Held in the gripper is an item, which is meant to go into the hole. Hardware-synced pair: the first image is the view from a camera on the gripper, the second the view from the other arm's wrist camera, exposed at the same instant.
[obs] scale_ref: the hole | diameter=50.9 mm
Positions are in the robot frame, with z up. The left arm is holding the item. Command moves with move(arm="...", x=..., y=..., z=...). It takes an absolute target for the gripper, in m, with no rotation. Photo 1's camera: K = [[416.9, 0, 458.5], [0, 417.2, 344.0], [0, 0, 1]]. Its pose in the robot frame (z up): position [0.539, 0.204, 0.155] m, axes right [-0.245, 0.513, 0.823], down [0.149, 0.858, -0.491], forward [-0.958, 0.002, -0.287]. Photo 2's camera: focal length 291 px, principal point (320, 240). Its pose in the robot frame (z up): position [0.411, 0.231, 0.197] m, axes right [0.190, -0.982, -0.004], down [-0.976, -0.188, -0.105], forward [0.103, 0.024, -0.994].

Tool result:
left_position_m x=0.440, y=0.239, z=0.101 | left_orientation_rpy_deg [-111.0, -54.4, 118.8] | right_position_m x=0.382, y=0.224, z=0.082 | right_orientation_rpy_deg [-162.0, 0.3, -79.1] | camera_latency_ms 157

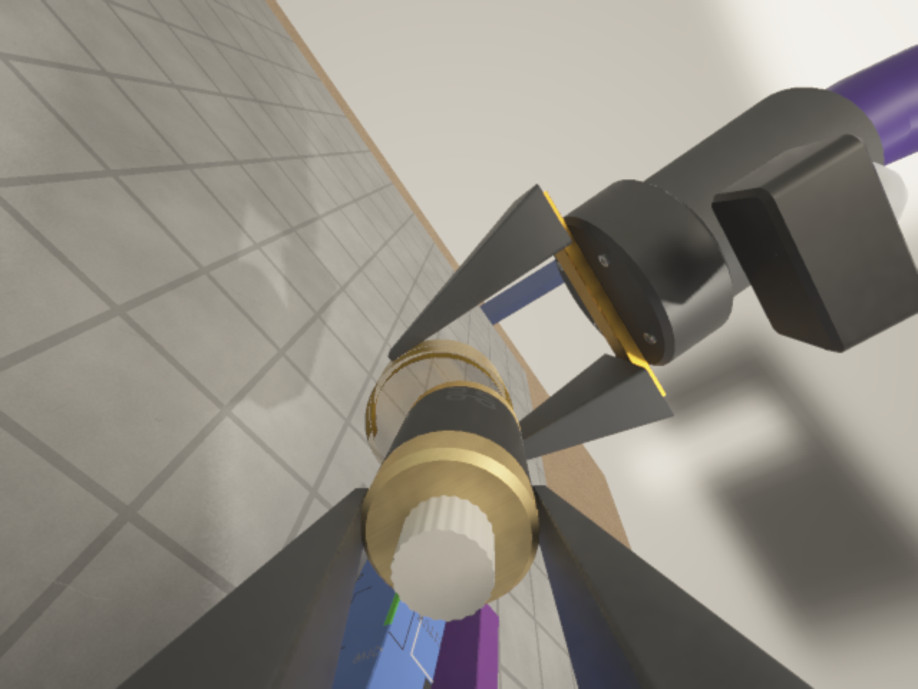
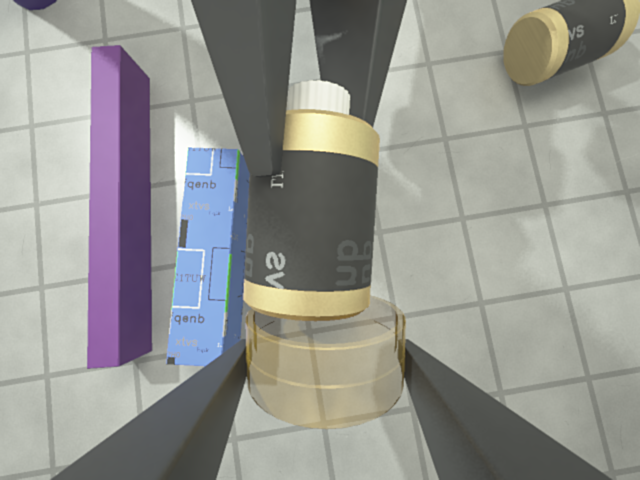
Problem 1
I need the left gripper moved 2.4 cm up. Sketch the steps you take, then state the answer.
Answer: Now at x=0.440, y=0.239, z=0.101
Move by x=0.000, y=0.000, z=0.024
x: 0.440 + 0.000 = 0.440
y: 0.239 + 0.000 = 0.239
z: 0.101 + 0.024 = 0.125
=> move(arm="left", x=0.440, y=0.239, z=0.125)

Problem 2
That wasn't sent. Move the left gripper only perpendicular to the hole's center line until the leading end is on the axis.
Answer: move(arm="left", x=0.442, y=0.233, z=0.096)
